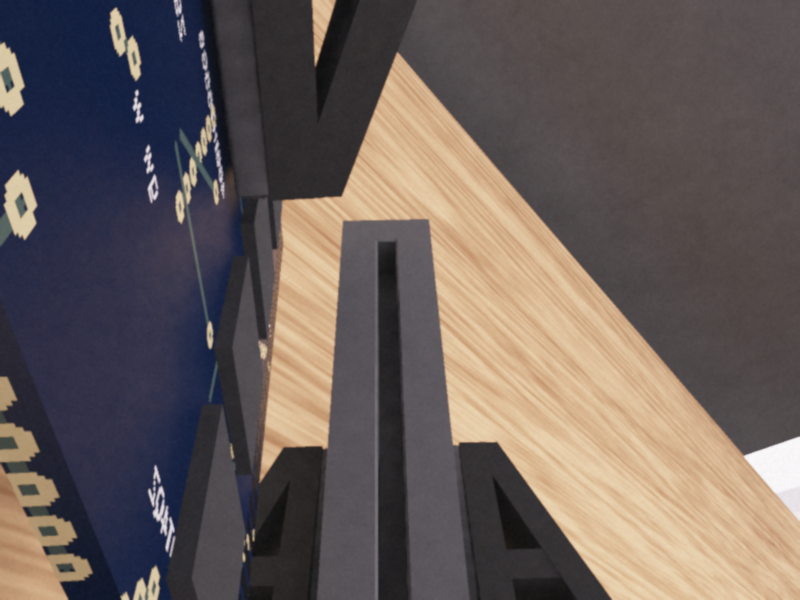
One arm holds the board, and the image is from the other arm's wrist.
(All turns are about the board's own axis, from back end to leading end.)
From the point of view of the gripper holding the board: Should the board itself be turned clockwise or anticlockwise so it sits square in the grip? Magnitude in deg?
anticlockwise, 5 degrees
